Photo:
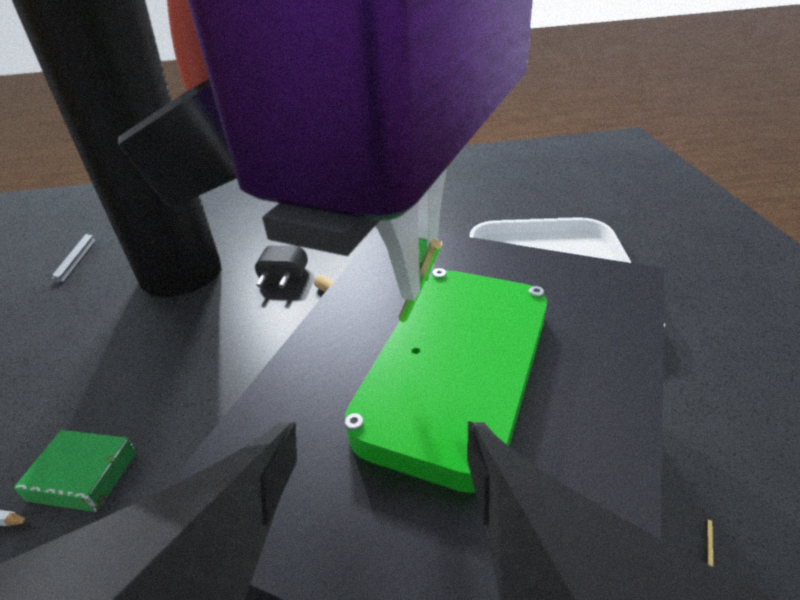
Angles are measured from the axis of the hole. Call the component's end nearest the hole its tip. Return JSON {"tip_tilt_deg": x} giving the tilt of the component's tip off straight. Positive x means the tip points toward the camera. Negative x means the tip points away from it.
{"tip_tilt_deg": -26}

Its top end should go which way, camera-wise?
Away from the camera.

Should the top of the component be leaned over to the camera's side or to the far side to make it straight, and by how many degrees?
To the far side, 26 degrees.

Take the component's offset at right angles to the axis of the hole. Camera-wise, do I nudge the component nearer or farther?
farther

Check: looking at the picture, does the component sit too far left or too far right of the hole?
Too far left

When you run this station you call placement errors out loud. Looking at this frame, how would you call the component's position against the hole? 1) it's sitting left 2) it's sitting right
1

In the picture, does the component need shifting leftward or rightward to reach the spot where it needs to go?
It needs shifting rightward.

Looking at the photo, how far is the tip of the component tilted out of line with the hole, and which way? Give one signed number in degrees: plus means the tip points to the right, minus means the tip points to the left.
-12°
